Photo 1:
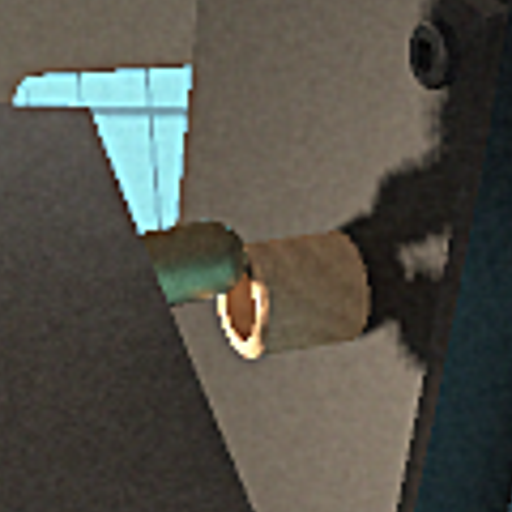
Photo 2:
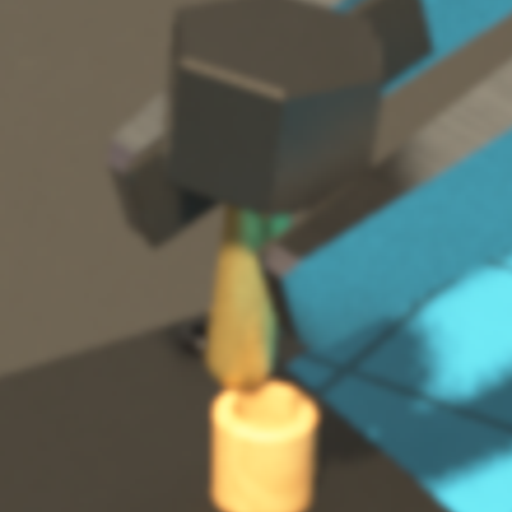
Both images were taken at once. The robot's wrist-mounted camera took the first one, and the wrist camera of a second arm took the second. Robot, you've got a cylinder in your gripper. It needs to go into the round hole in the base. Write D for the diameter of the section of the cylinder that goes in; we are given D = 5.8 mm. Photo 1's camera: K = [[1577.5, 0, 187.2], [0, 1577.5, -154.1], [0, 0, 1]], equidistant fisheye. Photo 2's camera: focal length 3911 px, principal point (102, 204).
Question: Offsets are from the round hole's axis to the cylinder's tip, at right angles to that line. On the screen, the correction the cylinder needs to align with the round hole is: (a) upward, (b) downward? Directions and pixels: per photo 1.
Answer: (b) downward

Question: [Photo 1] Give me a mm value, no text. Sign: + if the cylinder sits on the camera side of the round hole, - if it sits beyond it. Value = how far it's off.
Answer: 2.3

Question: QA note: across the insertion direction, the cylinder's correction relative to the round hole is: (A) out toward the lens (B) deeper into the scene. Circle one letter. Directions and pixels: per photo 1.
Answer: B

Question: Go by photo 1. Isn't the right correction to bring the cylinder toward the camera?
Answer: No
